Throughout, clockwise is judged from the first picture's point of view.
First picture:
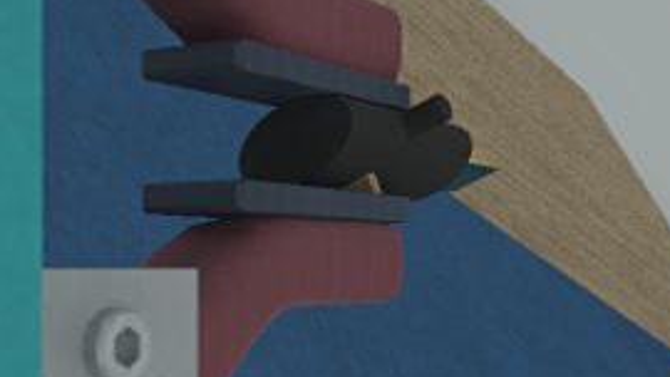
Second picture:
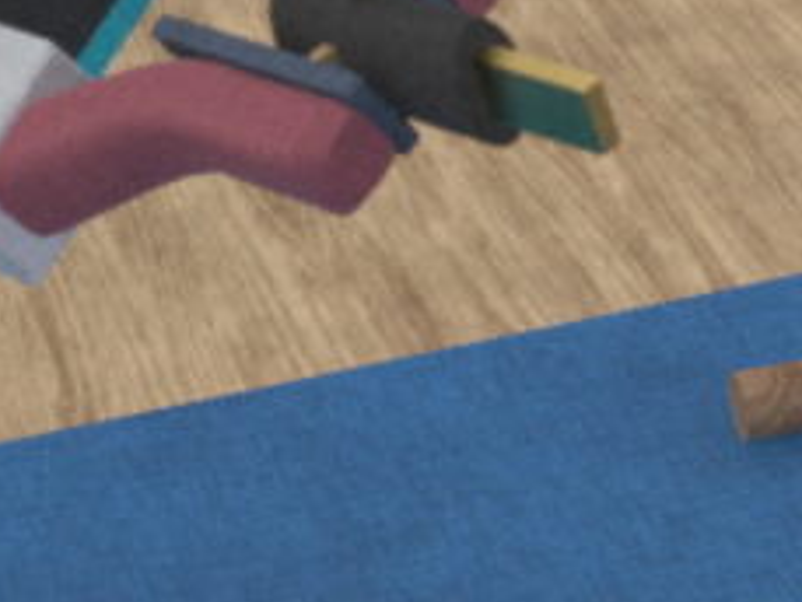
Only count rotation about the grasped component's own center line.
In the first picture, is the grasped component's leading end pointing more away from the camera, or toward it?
Away
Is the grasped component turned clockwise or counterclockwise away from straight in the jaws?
Counterclockwise
